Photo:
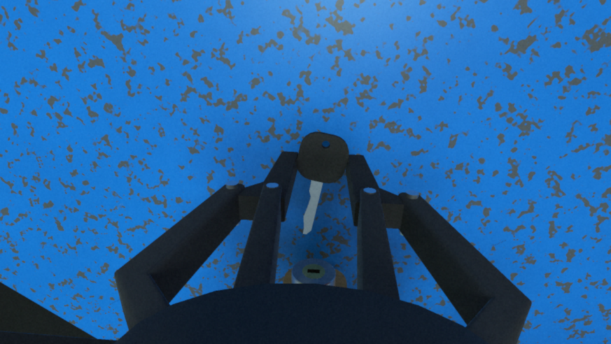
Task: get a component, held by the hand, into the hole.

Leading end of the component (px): x=304, y=232
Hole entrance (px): x=313, y=271
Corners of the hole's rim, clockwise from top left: x=307, y=268, x=320, y=269, x=319, y=273, x=307, y=272
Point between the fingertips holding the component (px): x=322, y=162
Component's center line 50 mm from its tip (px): x=325, y=146
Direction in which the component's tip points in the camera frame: [-0.21, 0.92, 0.33]
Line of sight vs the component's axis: 60°
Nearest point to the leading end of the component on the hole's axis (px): x=314, y=245
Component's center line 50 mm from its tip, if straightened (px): x=307, y=144
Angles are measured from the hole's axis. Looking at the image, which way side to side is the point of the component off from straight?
Left
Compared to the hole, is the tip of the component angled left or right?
Left.
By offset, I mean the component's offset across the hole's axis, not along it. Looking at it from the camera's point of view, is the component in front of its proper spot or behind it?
behind
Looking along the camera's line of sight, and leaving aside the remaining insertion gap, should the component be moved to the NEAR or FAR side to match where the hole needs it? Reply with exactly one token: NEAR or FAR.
NEAR
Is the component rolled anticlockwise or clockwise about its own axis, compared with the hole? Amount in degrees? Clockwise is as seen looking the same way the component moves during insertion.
Can't tell exactly from this view: somewhere between 23° clockwise and 9° anticlockwise. A closer look or another angle would help.
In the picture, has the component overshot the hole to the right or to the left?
It has overshot to the left.
